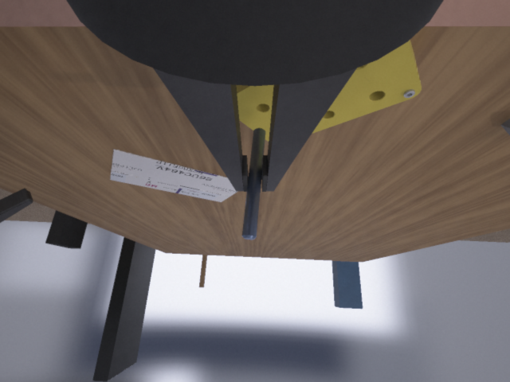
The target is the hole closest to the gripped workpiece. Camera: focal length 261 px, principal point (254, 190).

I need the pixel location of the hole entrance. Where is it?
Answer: (263, 108)

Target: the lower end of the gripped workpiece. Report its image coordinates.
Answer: (259, 130)

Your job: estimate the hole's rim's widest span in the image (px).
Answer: 13 px

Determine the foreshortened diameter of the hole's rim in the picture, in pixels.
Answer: 8 px

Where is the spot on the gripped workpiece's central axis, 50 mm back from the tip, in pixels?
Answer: (250, 218)

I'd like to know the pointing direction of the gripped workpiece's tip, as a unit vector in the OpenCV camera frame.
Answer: [0.09, -0.93, 0.35]

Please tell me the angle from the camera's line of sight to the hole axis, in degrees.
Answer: 52.0°

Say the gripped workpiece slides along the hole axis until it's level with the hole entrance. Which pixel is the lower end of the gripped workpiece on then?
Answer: (260, 110)

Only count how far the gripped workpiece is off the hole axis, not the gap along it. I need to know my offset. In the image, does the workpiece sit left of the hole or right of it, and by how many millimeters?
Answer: Left of it, 1.4 mm

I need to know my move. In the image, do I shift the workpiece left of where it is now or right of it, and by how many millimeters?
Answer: Right of it, 1.4 mm

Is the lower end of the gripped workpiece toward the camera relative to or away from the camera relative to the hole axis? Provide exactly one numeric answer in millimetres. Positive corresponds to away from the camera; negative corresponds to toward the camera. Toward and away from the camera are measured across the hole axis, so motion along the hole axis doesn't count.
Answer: 2.2

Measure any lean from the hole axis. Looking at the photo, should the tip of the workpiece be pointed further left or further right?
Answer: It should be pointed further left.

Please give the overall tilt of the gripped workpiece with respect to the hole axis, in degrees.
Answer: 2.8°
